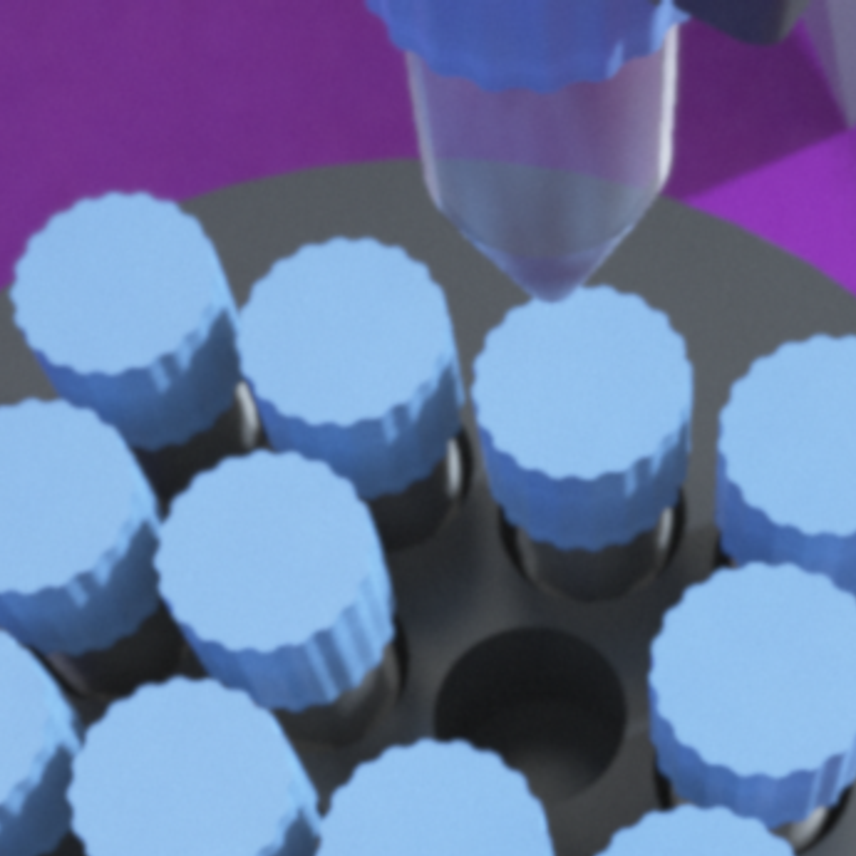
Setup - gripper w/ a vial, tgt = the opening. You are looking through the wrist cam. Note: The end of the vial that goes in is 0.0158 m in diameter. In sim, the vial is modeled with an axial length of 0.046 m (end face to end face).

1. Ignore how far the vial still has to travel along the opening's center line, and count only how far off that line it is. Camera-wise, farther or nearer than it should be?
Farther
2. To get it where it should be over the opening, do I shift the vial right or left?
left
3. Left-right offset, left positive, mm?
-6.9 mm
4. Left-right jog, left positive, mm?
6.9 mm
